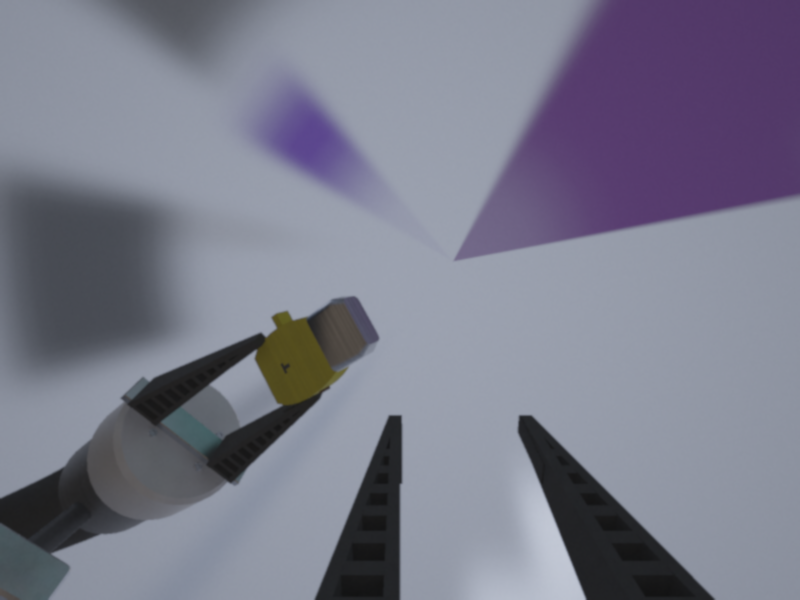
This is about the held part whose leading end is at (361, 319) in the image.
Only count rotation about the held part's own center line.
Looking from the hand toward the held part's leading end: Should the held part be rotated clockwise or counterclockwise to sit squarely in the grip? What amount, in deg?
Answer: Clockwise, 27°

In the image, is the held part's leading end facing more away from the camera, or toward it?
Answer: Toward
